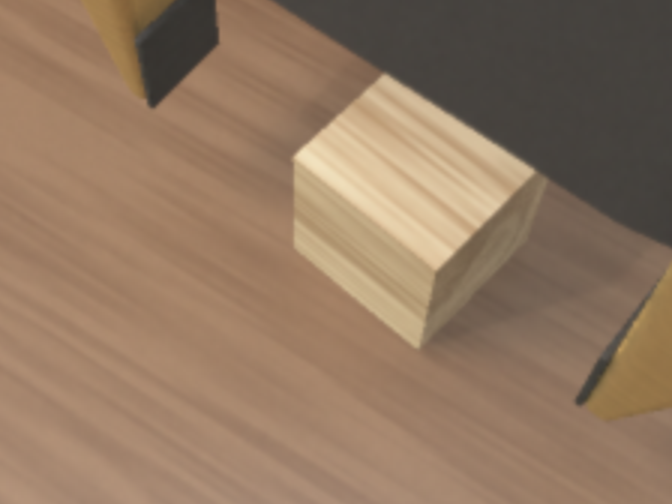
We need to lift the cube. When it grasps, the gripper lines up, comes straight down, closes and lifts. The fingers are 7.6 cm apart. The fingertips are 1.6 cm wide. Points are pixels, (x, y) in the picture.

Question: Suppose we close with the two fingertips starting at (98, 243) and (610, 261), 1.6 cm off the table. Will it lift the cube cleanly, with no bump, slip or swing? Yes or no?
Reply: No
